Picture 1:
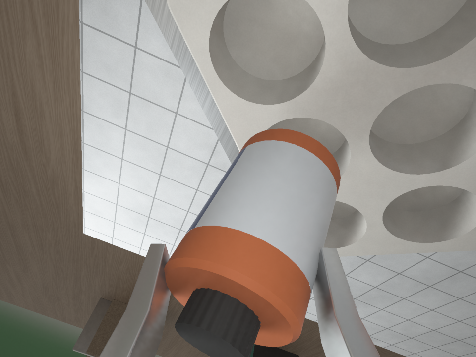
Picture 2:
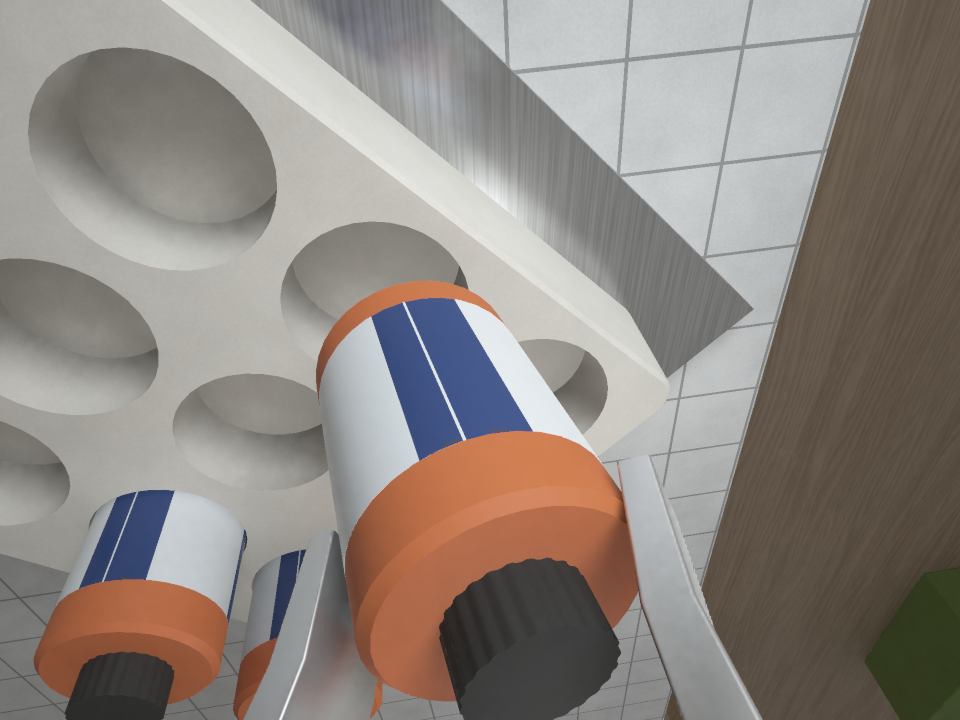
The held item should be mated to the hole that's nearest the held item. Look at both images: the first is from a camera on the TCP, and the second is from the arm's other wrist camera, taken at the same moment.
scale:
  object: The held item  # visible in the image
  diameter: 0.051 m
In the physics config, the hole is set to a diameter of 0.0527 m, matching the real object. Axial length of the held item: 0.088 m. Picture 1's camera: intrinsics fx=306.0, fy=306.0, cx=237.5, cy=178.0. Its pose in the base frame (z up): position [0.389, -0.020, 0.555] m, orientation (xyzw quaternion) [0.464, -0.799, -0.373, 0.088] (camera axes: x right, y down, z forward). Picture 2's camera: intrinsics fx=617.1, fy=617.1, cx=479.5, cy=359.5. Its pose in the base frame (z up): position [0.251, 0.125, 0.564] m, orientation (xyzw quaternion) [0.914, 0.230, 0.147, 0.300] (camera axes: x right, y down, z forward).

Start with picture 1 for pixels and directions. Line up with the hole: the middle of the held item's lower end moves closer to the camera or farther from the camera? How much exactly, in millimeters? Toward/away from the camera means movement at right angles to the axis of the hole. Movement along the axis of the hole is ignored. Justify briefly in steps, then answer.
Picture 1: leading end at (288,169), hole at (301,157)
Picture 2: leading end at (415,366), hole at (377,307)
Let g be the gap along the axis, d the offset away from picture 1's camera, and s the offset to the right in picture 1
s ≈ -6.0 mm
In picture 1 it looks 6.8 mm out along the axis: 0.63 g + 0.78 d + 0.02 s = 6.8
In picture 2 it looks 15.4 mm out along the axis: 0.55 g - 0.7 d + 0.45 s = 15.4
Solving: g = 21.8 mm, d = -8.7 mm
Final answer: Farther, 8.7 mm
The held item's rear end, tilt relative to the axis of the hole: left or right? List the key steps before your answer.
Leading end at (288,169)
50 mm back along its center line: (252,249)
If it were straight, that would be at (277,254)
The difference has a component of 24.7 px left
At about 2.56 px/mm, that's 24.7 / 2.56 = 9.6 mm
Its rear end leans asin(9.6 / 50) = 11° that way, so its leading end points right
Final answer: Left
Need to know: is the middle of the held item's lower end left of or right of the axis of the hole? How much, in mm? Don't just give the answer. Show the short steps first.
Leading end at (288,169), hole at (301,157)
Gap along the axis ≈ 21.8 mm
Pushed straight in, it lands at (292,144)
Its miss has a component of 10.9 px left
Scale that way ≈ 1.81 px/mm
Offset = 10.9 / 1.81 = 6.0 mm
Final answer: Left, 6.0 mm
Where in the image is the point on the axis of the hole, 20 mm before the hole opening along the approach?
(299,181)
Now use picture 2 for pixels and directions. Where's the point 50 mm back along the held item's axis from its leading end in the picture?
(469,501)
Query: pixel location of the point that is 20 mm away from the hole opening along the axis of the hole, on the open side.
(377,350)
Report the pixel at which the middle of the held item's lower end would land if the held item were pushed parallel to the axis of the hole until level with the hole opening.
(411,319)
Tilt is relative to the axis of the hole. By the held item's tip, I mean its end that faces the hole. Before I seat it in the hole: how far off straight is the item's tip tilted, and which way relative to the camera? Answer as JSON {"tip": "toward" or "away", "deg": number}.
{"tip": "away", "deg": 6}
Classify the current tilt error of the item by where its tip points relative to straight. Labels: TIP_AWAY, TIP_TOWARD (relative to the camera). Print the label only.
TIP_AWAY
